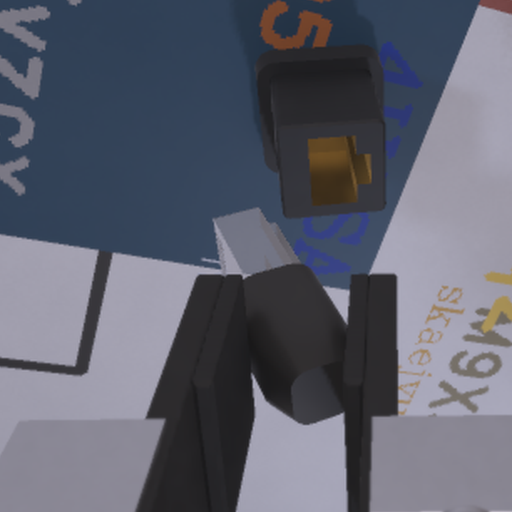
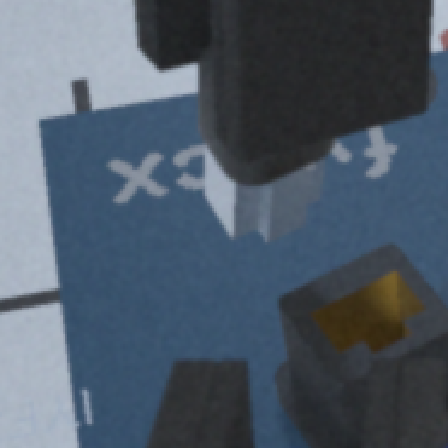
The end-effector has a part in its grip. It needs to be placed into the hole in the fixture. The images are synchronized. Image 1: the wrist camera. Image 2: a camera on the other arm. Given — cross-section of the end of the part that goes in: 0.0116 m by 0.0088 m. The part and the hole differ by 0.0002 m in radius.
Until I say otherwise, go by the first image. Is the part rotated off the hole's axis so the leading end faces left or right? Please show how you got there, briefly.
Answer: Leading end at (240, 244)
30 mm back along its center line: (314, 378)
If it were straight, that would be at (248, 395)
The difference has a component of 67.6 px right
At about 8.32 px/mm, that's 67.6 / 8.32 = 8.1 mm
Its tail end leans asin(8.1 / 30) = 16° that way, so its leading end points left
Answer: Left

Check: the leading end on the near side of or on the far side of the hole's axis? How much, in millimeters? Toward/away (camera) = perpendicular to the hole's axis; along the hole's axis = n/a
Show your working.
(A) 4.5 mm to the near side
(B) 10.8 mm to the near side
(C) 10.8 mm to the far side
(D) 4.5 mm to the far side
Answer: The first image: leading end at (240, 244), hole at (333, 171)
The second image: leading end at (262, 198), hole at (368, 311)
Let g be the gap along the axis, d the offset away from the first image's camera, and s the offset to the right in the first image
s ≈ -14.8 mm
In the first image it looks 7.9 mm out along the axis: 0.56 g + 0.83 d + 0.07 s = 7.9
In the second image it looks 14.3 mm out along the axis: 0.61 g - 0.37 d - 0.7 s = 14.3
Solving: g = 9.2 mm, d = 4.5 mm
Answer: D

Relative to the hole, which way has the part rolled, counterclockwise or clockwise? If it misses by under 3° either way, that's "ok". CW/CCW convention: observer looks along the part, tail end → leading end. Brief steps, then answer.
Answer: Across its leading end, its midline runs from (210, 252) to (269, 237)
Matched to the hole, that would run from (210, 252) to (269, 237)
So it's rolled about 0°
Answer: ok

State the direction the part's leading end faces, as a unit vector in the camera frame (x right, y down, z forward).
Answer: [-0.44, -0.57, 0.69]

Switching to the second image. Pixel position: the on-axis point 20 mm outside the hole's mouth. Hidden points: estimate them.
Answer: (357, 199)

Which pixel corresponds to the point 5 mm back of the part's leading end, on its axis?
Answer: (264, 177)

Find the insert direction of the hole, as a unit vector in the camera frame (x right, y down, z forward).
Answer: [-0.02, 0.58, 0.81]

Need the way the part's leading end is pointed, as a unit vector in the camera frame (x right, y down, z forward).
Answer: [-0.19, 0.39, 0.90]

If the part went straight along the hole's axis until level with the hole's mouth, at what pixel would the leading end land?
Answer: (271, 249)

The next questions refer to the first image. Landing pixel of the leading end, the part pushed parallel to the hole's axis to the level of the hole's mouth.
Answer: (238, 207)

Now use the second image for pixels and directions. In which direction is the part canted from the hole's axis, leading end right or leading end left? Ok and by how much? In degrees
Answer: 7° left

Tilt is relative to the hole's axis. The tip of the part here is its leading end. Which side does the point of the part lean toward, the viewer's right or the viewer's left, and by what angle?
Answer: The viewer's left, 7°

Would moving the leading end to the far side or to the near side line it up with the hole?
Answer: Near side

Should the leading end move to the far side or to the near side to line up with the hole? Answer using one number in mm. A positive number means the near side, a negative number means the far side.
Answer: 11.4
